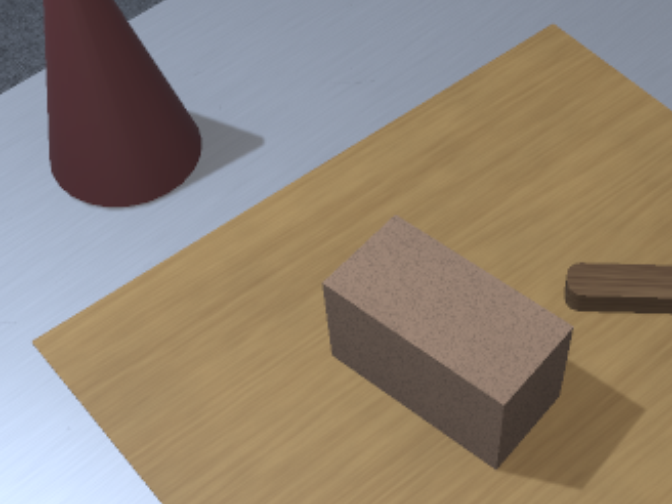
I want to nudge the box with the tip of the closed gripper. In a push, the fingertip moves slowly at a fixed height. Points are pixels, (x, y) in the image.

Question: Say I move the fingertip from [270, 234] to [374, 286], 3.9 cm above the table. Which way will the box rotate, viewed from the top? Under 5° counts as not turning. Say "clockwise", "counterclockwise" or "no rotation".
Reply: no rotation
